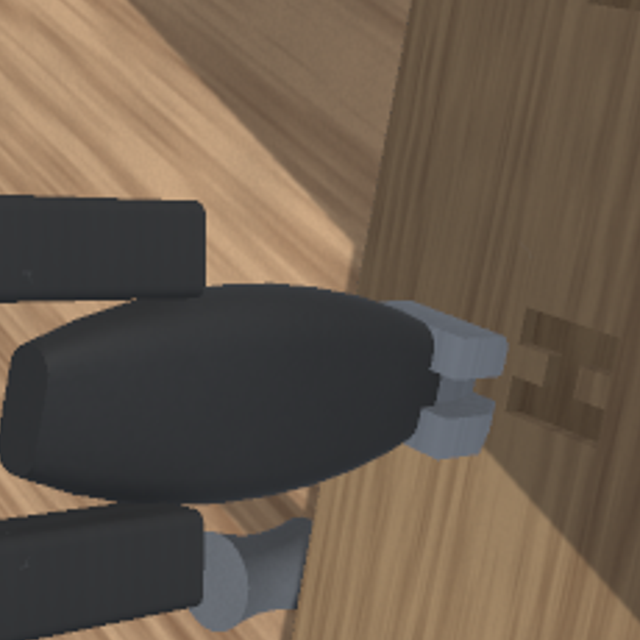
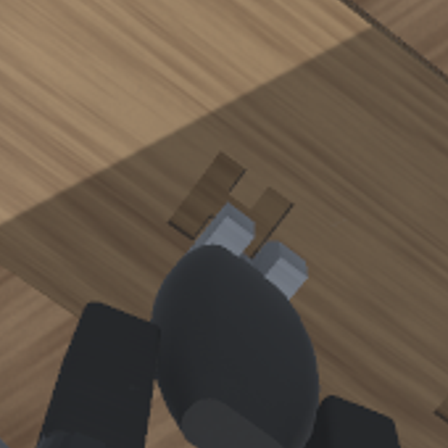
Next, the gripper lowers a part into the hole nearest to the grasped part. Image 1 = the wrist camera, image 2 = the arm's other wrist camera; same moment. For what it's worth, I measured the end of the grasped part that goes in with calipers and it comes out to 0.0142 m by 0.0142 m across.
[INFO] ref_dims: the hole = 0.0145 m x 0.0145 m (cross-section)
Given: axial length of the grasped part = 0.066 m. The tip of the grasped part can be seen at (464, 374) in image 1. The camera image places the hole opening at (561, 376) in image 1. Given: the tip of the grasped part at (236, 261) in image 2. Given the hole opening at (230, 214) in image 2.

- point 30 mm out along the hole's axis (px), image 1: (412, 389)
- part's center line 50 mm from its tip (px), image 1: (150, 400)
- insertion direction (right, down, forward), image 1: [0.73, 0.03, 0.68]
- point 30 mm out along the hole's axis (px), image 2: (229, 270)
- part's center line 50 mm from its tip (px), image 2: (234, 388)
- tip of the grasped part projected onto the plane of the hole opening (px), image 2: (236, 222)
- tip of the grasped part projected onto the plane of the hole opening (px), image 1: (566, 365)
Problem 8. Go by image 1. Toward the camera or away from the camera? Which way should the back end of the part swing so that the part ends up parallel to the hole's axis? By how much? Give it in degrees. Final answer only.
0°
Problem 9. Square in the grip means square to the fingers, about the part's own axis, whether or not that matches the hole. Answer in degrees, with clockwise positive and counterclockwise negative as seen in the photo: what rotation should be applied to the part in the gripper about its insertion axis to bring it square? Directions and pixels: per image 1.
-15°
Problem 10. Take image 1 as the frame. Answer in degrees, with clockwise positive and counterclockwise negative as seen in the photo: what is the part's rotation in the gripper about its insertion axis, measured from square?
+15°
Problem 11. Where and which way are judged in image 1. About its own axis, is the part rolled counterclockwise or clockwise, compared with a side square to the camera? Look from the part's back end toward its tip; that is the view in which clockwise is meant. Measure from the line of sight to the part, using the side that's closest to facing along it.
clockwise
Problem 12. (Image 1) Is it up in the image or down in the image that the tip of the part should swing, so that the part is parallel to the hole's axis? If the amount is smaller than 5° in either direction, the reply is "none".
none
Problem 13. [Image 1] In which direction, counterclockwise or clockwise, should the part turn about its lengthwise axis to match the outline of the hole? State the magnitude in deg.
counterclockwise, 1°
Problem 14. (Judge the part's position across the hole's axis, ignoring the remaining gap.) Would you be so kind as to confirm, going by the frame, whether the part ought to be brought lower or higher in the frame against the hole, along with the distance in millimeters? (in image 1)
Lower, 1.3 mm
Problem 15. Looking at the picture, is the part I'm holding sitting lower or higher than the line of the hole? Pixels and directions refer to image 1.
higher
